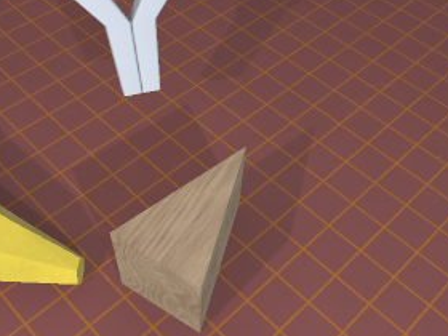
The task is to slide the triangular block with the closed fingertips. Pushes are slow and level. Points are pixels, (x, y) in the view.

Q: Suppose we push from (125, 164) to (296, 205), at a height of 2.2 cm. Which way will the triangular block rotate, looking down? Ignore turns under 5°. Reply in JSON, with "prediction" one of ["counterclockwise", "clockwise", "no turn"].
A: {"prediction": "clockwise"}
